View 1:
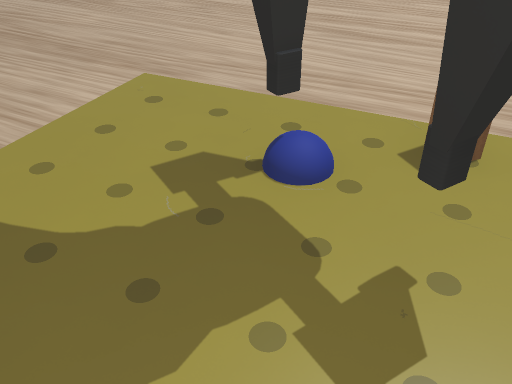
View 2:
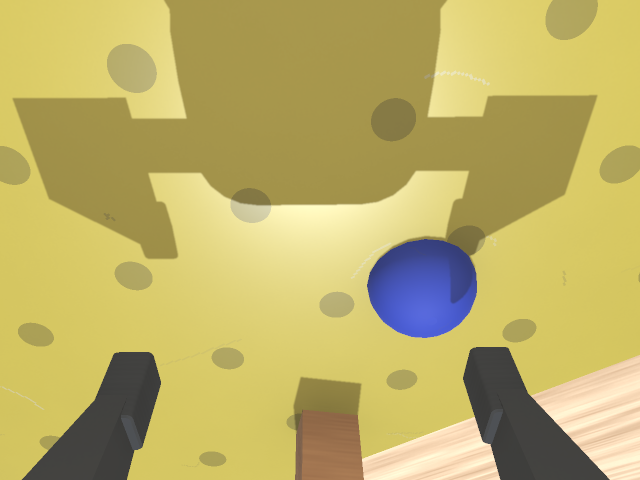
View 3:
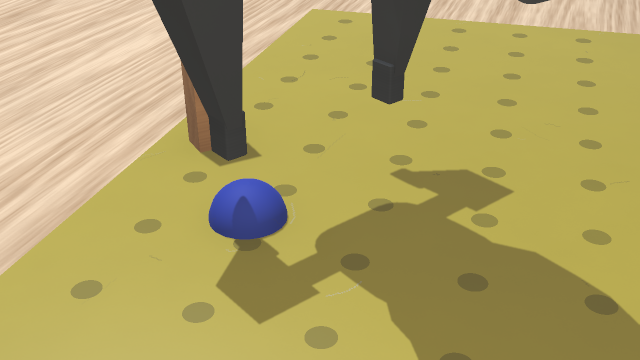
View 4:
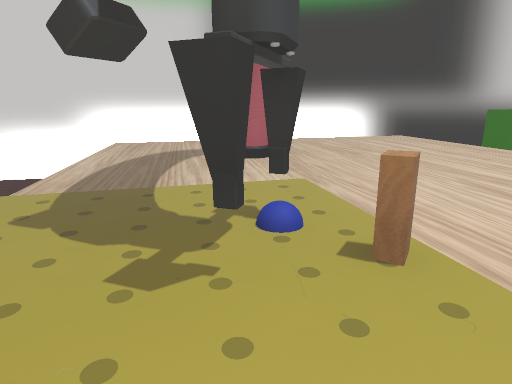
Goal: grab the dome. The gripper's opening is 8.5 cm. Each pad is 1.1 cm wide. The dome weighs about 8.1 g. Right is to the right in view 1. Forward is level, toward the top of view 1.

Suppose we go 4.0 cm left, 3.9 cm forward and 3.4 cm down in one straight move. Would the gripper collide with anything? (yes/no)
no
